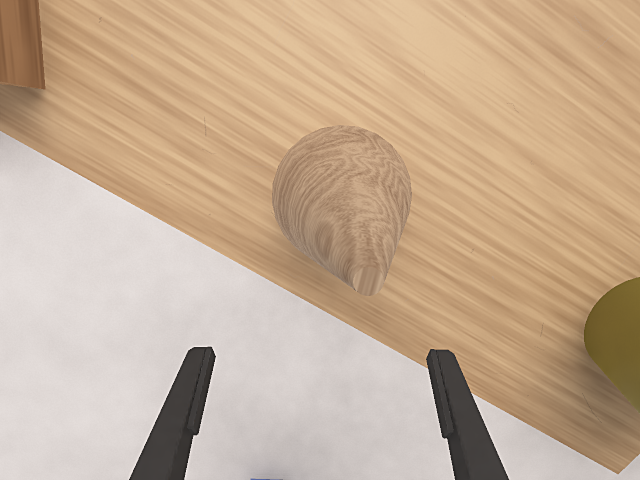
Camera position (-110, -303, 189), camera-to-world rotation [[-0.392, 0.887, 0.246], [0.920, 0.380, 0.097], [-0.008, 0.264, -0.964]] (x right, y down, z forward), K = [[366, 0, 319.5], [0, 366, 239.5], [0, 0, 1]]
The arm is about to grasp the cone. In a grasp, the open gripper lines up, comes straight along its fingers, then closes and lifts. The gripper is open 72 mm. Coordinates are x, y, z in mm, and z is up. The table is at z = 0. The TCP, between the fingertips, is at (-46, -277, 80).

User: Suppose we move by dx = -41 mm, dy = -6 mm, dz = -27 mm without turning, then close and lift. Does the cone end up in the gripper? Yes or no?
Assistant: Yes

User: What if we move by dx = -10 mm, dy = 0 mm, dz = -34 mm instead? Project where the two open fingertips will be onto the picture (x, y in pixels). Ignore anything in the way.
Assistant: (245, 286) and (416, 288)

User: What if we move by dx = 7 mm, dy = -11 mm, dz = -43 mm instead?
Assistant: (212, 302) and (371, 304)

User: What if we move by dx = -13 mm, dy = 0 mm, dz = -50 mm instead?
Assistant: (254, 268) and (410, 269)

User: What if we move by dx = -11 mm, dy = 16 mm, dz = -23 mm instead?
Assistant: (277, 310) and (460, 312)
